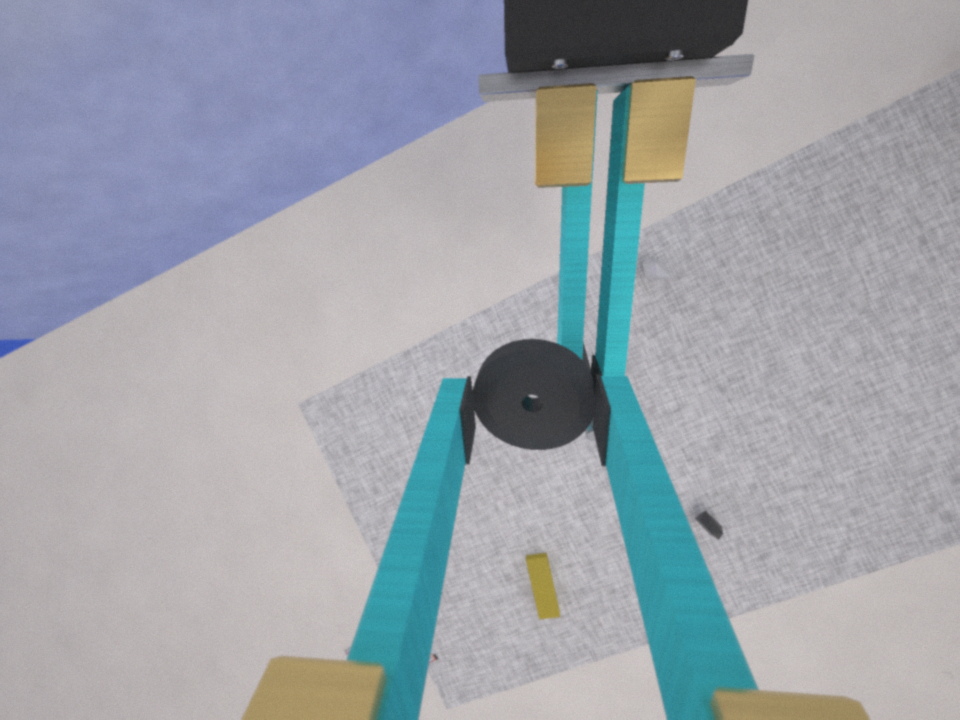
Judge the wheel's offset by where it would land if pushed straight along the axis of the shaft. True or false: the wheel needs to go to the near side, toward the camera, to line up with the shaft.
False

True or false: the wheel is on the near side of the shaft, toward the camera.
True

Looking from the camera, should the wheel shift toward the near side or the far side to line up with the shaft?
Far side

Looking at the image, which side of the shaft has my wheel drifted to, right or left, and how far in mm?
Left, 20.3 mm

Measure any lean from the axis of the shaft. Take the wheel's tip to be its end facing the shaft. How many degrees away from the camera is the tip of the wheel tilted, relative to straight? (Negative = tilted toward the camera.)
-2°

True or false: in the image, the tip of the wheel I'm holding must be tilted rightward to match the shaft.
False
